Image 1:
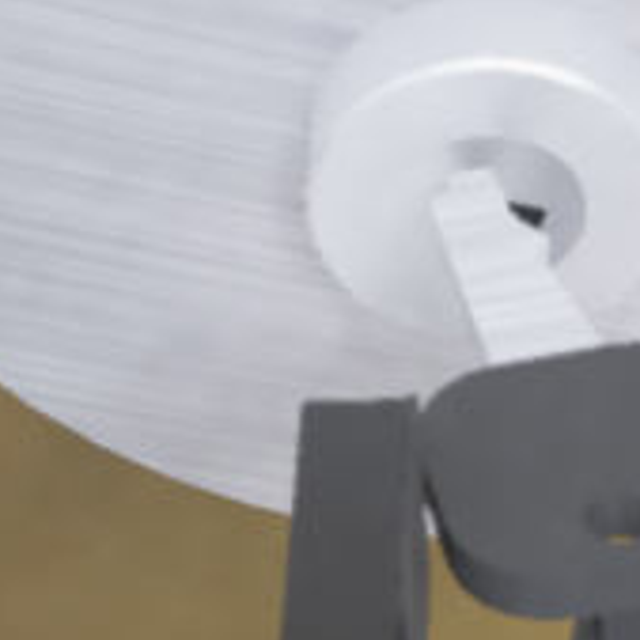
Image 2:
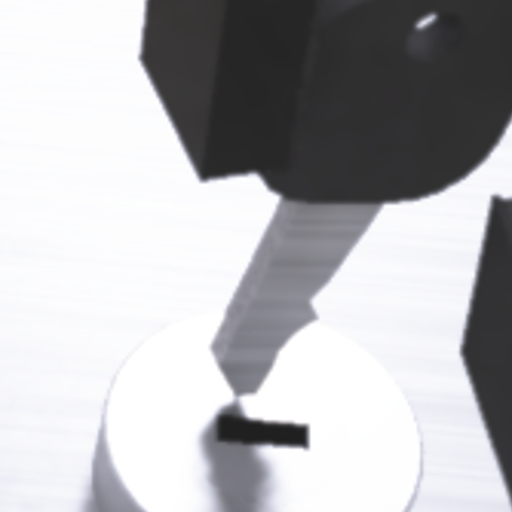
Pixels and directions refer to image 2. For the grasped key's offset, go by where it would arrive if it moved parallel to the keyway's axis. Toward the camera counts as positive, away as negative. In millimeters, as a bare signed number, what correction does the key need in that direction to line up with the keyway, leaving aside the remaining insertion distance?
2.6
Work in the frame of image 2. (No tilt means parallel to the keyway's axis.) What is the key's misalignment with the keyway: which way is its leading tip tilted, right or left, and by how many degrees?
Left, 8 degrees
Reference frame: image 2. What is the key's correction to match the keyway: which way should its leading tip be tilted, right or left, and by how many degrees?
Right, 8 degrees
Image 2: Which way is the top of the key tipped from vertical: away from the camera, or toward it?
away
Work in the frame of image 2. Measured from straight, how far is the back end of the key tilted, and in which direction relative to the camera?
12°, away from the camera
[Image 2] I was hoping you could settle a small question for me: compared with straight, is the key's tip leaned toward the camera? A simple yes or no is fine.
Yes
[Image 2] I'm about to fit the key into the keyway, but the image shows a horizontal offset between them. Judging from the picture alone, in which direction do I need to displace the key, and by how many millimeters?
Right, 2.7 mm.
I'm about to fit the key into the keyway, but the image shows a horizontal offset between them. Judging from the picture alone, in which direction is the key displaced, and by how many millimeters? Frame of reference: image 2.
Left, 2.7 mm.
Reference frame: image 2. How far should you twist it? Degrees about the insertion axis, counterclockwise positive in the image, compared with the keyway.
-18
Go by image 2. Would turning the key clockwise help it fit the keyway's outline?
Yes.
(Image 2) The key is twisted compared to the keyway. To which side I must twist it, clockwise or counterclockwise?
Clockwise
